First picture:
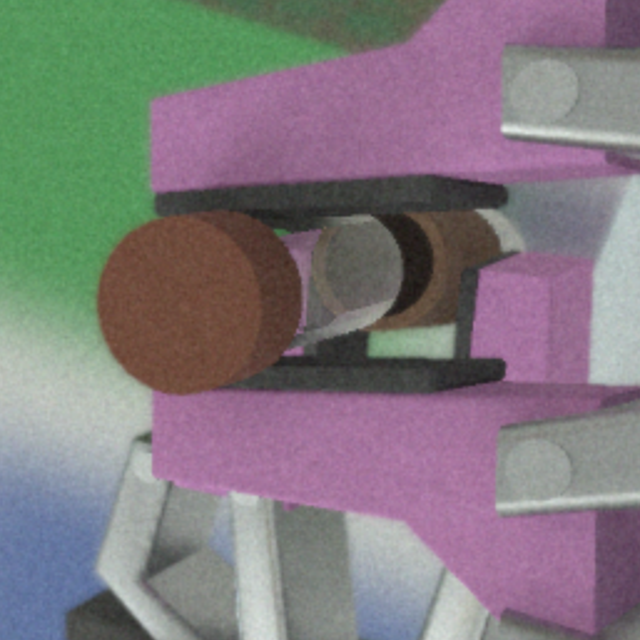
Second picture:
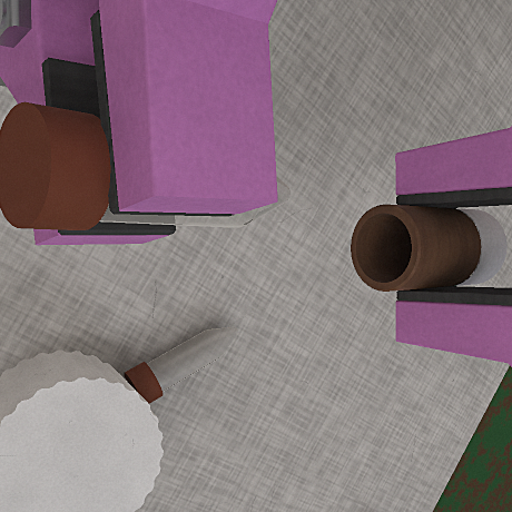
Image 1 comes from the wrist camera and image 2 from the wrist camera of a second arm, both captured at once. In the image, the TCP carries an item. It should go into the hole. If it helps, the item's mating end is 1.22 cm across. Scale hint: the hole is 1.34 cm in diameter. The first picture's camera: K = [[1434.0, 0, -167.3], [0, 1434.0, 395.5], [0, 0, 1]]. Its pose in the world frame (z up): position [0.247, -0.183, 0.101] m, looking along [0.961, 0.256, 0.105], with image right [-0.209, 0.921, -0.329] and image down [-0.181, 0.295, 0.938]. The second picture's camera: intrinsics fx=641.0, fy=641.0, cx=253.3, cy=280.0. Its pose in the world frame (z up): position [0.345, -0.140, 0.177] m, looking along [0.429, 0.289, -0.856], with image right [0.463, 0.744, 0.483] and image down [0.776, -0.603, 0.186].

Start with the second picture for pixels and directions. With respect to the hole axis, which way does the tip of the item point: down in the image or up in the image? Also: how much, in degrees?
down, 1 degree

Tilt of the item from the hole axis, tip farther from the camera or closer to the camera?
farther

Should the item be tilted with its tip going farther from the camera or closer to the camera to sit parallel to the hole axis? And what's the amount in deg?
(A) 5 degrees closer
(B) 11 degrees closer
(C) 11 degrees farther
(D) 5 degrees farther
A

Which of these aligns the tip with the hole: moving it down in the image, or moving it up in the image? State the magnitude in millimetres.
down, 9.2 mm

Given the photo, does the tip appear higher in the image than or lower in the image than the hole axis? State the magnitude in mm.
higher, 9.2 mm

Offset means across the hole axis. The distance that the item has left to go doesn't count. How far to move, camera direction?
1.8 mm toward the camera.

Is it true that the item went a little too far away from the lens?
Yes

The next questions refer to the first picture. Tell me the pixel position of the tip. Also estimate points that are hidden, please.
(380, 261)

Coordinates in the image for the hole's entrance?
(377, 263)

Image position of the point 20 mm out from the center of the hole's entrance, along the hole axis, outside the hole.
(312, 262)

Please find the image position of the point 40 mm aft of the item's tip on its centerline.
(208, 299)

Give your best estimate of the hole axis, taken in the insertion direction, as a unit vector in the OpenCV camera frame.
[0.65, -0.06, 0.75]

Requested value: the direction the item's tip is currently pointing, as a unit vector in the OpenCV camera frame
[0.65, -0.15, 0.75]

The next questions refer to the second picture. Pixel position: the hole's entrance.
(382, 248)

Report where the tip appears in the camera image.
(283, 193)

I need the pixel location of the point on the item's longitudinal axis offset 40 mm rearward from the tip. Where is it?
(67, 170)

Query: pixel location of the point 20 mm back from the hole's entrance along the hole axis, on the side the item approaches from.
(309, 249)

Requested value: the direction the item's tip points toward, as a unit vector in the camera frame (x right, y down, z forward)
[0.70, -0.03, 0.71]

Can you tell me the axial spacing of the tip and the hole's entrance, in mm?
24.9 mm

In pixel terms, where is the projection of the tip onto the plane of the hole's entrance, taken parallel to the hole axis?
(377, 199)

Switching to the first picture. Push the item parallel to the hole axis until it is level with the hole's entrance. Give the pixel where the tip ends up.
(457, 262)
